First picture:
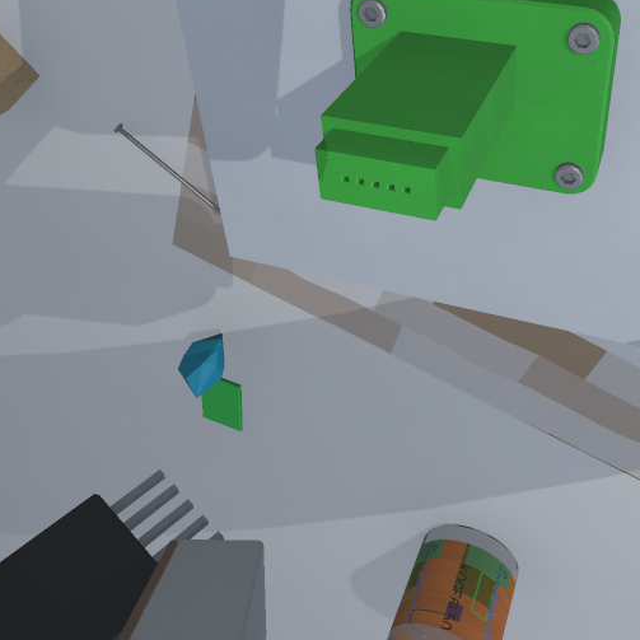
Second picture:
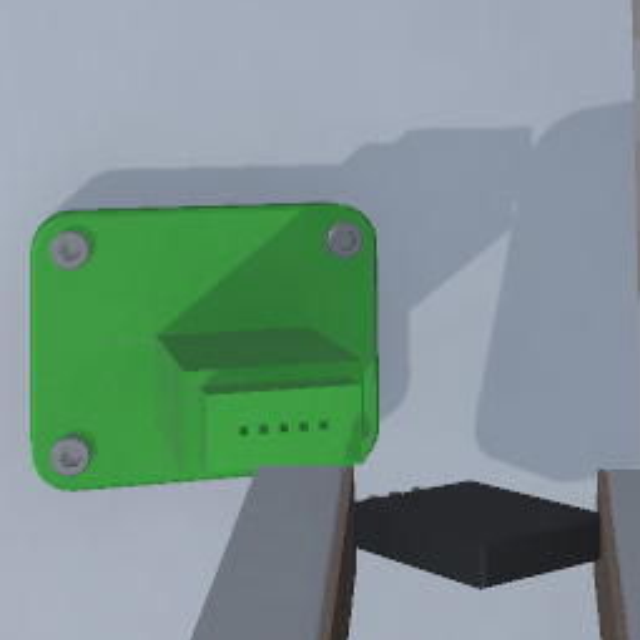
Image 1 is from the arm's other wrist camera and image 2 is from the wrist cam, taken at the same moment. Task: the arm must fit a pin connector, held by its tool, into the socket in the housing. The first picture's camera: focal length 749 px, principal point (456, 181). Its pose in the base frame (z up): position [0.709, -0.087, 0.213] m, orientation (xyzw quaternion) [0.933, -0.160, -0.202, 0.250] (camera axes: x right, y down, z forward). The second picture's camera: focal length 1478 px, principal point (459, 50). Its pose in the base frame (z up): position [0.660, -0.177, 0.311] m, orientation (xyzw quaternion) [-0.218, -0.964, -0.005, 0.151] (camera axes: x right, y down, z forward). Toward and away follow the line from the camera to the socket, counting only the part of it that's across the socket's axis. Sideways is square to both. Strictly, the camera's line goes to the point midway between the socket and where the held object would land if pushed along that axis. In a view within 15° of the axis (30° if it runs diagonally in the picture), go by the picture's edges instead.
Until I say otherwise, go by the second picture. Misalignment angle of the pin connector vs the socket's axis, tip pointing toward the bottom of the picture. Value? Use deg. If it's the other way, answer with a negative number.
1
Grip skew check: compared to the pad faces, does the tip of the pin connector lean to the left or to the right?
left
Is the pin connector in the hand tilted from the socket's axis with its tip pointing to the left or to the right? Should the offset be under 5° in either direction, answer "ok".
left
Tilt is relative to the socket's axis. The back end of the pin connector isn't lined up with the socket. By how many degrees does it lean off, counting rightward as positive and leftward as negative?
+23°
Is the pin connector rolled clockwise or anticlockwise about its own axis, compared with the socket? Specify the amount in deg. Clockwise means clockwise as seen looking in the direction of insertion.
clockwise, 1°
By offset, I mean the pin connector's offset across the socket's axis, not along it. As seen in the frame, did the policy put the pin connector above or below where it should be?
Above
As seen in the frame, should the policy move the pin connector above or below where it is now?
Below
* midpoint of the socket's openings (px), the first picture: (375, 184)
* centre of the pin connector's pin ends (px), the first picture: (191, 503)
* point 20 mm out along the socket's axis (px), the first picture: (318, 265)
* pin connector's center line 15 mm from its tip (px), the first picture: (41, 623)
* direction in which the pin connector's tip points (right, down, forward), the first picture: [0.65, -0.43, 0.63]
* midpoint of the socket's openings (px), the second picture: (285, 428)
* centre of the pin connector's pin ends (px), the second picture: (370, 499)
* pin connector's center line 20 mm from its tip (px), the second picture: (518, 542)
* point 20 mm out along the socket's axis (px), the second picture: (317, 461)
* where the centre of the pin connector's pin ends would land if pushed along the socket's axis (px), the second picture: (269, 400)
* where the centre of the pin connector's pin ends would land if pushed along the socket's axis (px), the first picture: (388, 205)
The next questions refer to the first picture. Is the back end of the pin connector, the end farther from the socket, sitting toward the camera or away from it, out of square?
Away from it
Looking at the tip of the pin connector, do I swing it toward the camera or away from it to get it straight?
Away
